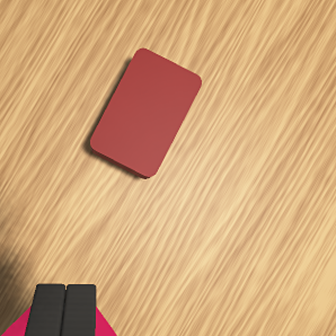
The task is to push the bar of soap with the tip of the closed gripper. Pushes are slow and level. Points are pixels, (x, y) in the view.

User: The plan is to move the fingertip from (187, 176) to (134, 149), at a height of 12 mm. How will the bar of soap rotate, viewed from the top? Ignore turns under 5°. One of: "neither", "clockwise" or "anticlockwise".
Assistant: clockwise
